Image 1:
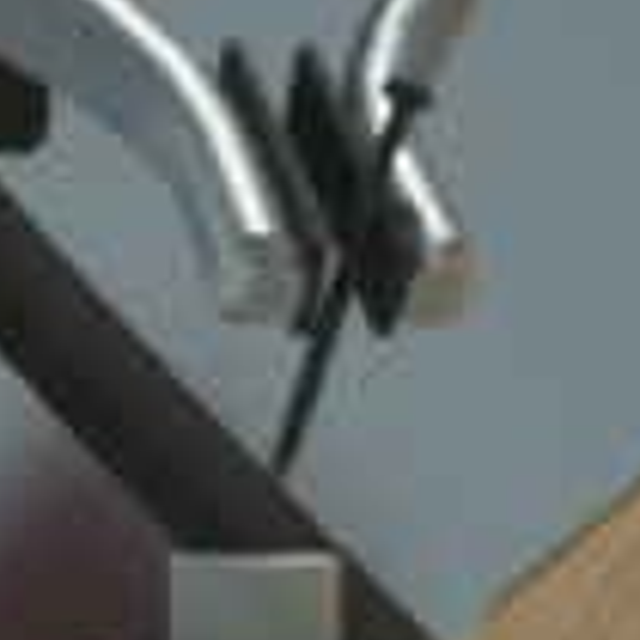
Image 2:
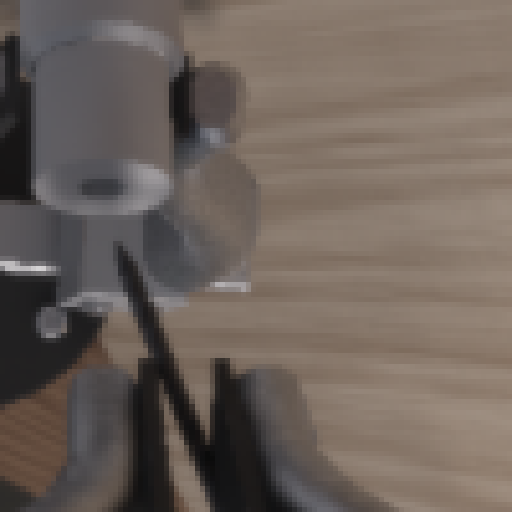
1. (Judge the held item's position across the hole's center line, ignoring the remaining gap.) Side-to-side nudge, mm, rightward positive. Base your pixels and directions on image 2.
-1.3 mm

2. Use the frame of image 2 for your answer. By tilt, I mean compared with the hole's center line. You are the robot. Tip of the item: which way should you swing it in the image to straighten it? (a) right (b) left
a

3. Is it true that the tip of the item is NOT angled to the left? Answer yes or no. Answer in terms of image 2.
no

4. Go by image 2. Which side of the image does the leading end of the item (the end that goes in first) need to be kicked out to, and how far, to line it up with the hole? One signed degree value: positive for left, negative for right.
-20°
